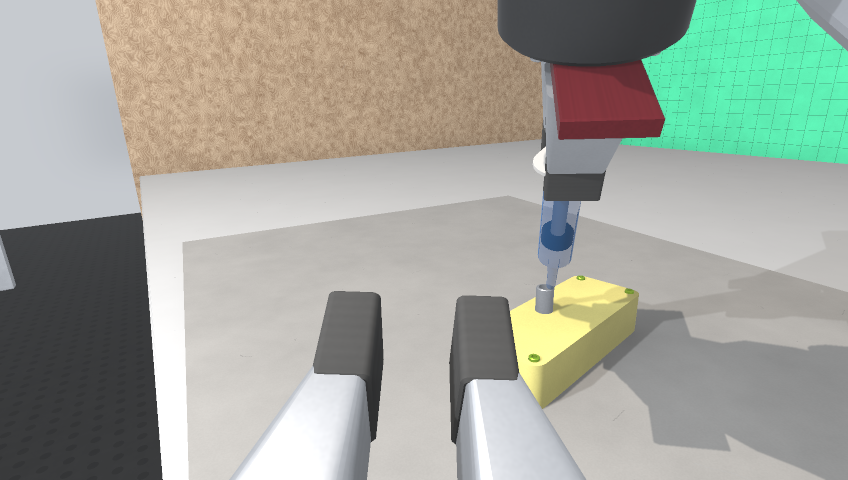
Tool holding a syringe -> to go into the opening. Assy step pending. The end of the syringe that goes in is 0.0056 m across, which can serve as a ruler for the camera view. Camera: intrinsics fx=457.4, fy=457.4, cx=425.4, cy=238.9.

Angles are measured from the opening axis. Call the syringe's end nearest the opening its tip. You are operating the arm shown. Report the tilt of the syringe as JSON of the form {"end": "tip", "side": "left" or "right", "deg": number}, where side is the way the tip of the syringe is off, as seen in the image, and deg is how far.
{"end": "tip", "side": "left", "deg": 2}
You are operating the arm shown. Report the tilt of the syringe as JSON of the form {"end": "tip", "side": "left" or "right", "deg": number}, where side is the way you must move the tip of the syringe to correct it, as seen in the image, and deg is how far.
{"end": "tip", "side": "right", "deg": 2}
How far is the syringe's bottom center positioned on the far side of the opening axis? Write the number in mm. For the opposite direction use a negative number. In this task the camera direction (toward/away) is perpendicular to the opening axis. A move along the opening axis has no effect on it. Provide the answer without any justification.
-1.5
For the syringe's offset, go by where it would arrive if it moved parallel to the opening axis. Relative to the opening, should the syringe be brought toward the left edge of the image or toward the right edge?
It should be brought toward the left edge.
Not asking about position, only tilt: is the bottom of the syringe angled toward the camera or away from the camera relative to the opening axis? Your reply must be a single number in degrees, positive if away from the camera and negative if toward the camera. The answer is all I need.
29
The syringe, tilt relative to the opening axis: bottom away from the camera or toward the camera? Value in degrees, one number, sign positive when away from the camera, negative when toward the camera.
29
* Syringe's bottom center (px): x=550, y=286
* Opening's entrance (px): x=545, y=286
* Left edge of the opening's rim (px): x=538, y=286
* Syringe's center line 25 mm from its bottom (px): x=554, y=254
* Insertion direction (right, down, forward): [0.02, 0.95, 0.30]
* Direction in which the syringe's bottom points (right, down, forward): [0.12, 0.68, 0.72]
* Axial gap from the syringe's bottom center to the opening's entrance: 1.4 mm
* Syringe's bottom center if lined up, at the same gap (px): x=545, y=284
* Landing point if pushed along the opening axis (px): x=550, y=288
